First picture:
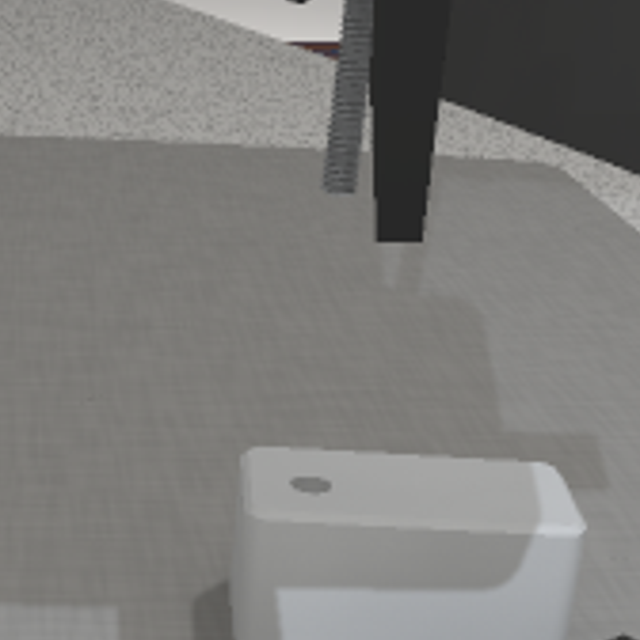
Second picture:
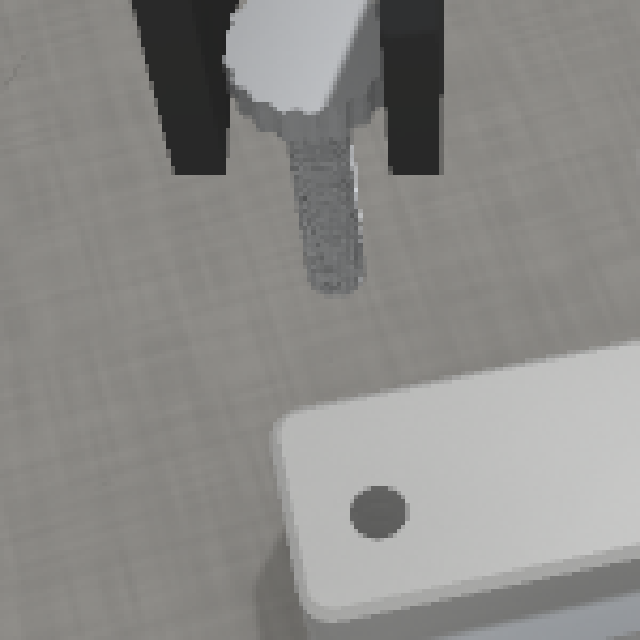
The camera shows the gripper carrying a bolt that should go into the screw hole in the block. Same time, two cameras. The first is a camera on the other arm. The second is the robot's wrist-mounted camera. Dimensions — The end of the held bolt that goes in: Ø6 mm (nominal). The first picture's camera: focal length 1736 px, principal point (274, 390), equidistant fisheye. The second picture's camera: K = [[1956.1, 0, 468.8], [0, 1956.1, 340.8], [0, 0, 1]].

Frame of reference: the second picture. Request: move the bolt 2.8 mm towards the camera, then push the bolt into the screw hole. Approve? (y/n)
Yes. It's already straight, so go ahead.
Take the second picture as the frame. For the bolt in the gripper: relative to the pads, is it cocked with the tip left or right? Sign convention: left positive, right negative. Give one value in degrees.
0
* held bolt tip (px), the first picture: (338, 192)
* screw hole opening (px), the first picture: (310, 484)
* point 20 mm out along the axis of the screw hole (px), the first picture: (321, 374)
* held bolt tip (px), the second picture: (336, 273)
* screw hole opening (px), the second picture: (378, 512)
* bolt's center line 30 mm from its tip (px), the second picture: (314, 98)
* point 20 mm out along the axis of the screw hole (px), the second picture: (365, 437)
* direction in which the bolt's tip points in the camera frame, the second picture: [0.00, 0.48, 0.88]
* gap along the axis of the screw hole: 50.6 mm
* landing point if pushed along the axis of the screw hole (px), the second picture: (374, 492)
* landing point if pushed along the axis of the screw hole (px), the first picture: (309, 478)
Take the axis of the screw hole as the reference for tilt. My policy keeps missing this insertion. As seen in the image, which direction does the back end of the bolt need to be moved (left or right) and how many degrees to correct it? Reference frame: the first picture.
Left, 2 degrees
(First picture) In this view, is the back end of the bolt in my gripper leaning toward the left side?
No
